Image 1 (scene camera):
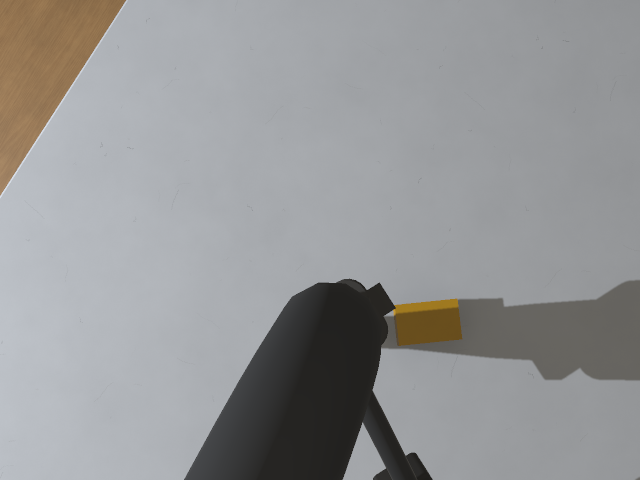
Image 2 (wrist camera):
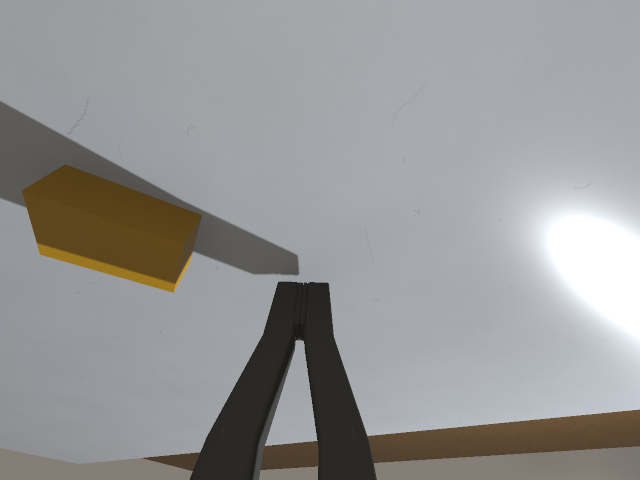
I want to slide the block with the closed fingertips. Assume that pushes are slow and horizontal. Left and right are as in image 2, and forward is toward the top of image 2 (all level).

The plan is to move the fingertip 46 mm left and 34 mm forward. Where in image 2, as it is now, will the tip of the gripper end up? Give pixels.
(181, 233)

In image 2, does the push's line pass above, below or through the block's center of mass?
Above it

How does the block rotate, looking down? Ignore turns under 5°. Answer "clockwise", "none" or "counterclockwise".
counterclockwise

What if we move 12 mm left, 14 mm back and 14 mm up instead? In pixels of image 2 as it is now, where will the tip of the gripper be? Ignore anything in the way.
(277, 335)
